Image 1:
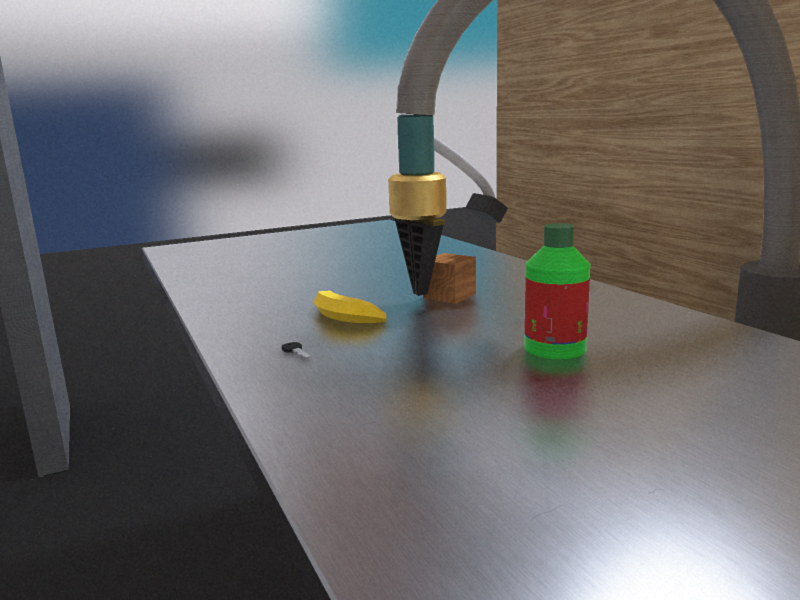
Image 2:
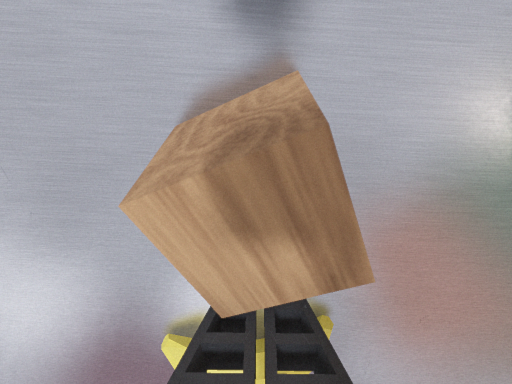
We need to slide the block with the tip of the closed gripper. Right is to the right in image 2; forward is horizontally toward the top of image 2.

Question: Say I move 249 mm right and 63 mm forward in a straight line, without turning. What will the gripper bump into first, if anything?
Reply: The bottle
